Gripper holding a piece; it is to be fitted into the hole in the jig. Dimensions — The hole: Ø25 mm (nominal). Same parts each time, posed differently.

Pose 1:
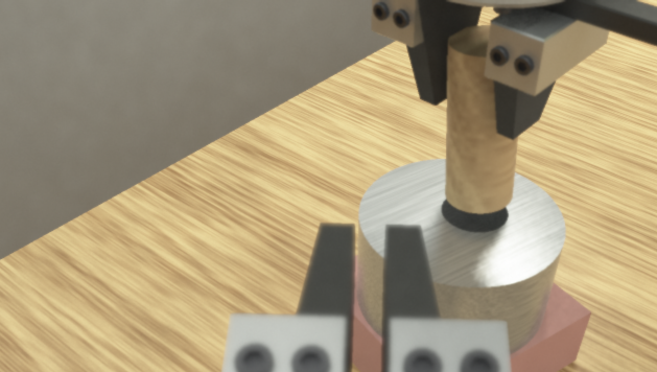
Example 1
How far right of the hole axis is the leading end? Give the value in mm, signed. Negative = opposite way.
0
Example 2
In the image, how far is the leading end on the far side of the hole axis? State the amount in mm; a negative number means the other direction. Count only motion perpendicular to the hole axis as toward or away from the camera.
+3
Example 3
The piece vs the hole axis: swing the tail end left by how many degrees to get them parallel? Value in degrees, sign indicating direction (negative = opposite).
-5
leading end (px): [478, 193]
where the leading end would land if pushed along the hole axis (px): [476, 206]

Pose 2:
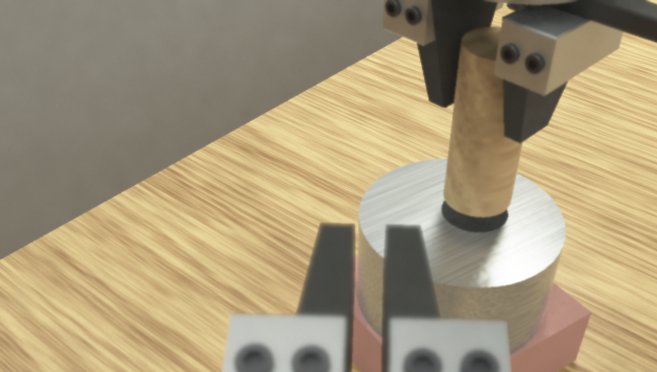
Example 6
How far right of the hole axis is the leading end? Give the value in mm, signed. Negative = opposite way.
0
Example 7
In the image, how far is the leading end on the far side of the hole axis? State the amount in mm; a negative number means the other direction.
0
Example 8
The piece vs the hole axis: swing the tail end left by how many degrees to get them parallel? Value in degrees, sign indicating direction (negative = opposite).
0
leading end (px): [477, 196]
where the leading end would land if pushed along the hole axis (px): [474, 211]

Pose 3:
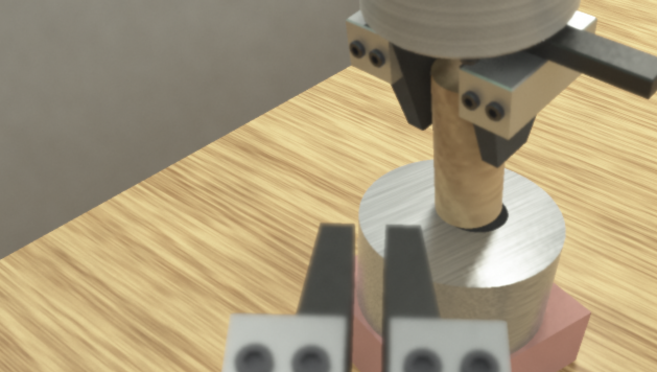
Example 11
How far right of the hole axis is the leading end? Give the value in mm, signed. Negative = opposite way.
-3
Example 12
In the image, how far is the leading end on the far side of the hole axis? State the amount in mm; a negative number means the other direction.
+1
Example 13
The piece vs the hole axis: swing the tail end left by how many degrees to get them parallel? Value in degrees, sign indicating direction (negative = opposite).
-5
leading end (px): [468, 203]
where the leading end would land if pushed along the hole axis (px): [467, 208]

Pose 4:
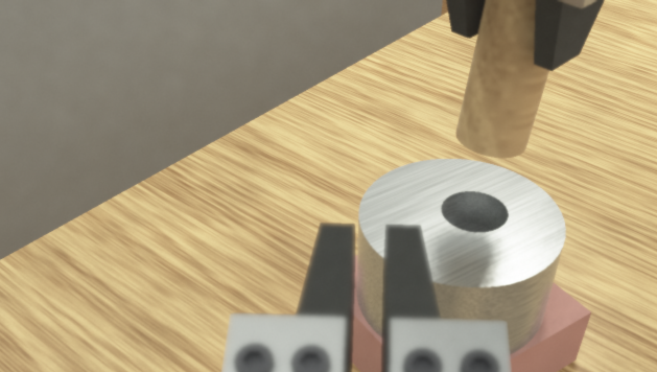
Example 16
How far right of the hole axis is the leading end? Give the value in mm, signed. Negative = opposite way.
+2
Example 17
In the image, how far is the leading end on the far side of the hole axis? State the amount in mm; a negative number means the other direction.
+1
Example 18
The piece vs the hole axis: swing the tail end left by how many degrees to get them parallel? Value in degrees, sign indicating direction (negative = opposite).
+5
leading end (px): [491, 139]
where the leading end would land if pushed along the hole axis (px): [479, 209]

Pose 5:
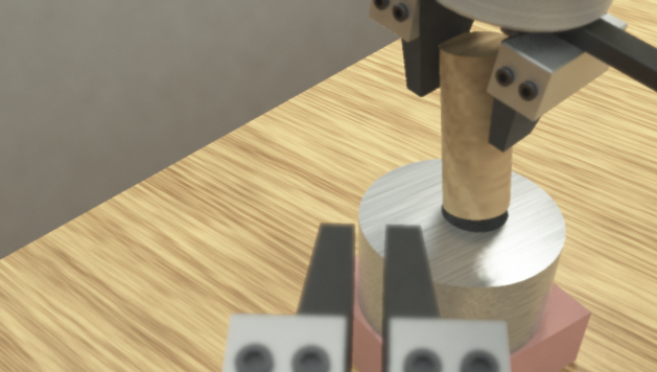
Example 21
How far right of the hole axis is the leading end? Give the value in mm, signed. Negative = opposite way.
0
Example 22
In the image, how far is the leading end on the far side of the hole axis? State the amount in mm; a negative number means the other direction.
0
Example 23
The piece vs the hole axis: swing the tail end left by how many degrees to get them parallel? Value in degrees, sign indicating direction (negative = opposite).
-7
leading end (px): [476, 201]
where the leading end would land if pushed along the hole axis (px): [474, 211]

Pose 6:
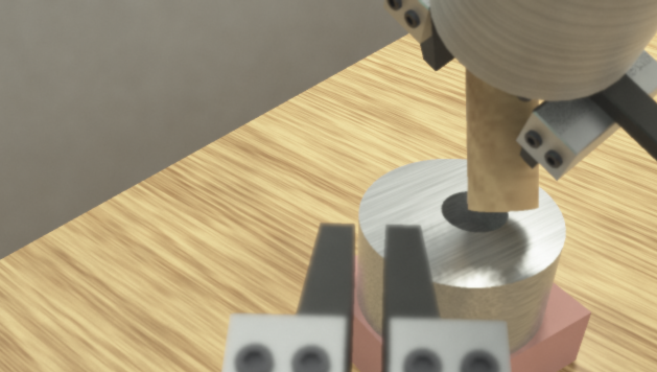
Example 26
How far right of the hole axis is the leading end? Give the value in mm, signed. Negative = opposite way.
+10
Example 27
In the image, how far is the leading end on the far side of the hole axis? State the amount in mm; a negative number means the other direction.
-8
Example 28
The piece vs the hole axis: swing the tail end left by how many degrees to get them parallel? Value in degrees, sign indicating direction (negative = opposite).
-11
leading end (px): [503, 207]
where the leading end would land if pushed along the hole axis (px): [499, 228]

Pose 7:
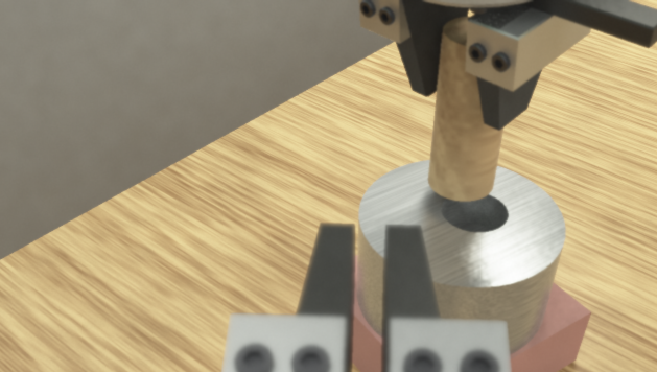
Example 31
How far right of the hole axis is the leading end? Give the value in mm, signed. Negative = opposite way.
-7
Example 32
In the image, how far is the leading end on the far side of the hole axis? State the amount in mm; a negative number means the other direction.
+9
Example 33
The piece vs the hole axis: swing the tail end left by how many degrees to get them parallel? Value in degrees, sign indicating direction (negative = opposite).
0
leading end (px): [460, 181]
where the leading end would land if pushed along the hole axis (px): [458, 194]

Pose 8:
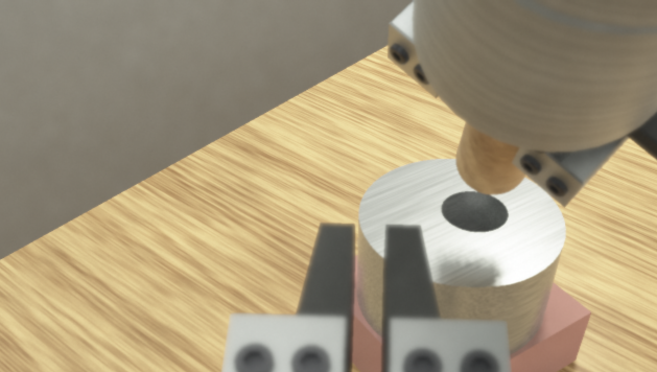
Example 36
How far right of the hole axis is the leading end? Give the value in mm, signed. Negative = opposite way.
+3
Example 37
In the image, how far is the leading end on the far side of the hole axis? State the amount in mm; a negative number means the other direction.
-6
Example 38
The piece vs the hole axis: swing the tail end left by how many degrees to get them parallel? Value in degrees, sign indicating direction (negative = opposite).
+5
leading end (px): [492, 160]
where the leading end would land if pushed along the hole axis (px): [481, 223]
